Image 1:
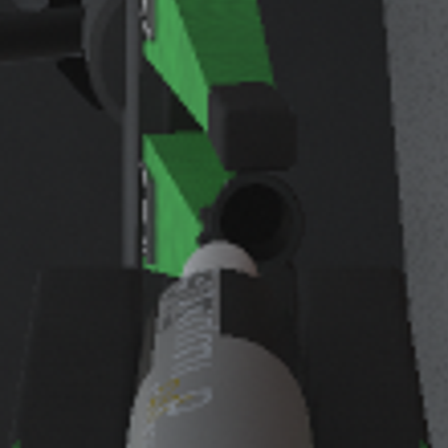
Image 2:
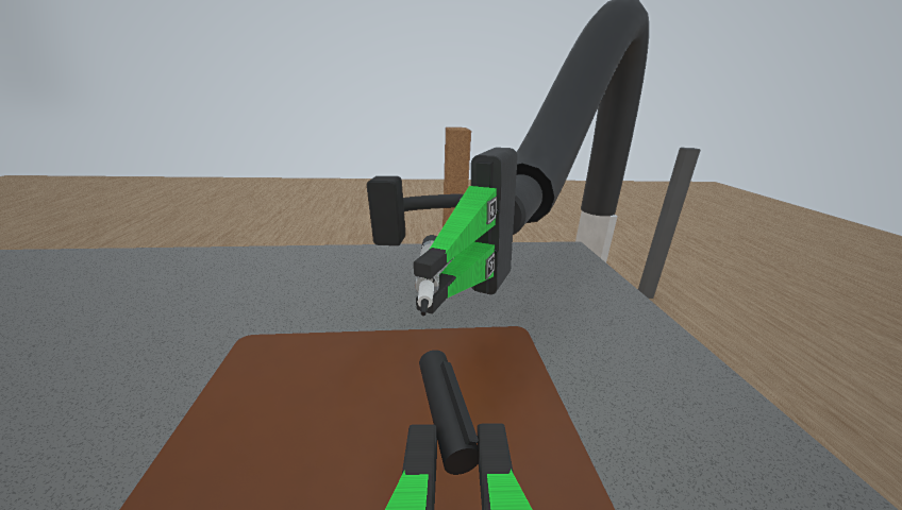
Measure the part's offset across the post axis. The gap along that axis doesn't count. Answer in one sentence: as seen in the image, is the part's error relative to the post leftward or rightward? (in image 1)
Its error is rightward.
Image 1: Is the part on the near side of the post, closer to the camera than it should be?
No
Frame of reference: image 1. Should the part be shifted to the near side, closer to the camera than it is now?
Yes
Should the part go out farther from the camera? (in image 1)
No
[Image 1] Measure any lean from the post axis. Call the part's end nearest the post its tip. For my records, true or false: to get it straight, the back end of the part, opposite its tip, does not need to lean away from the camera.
True
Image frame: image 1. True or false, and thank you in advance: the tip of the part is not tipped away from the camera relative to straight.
True
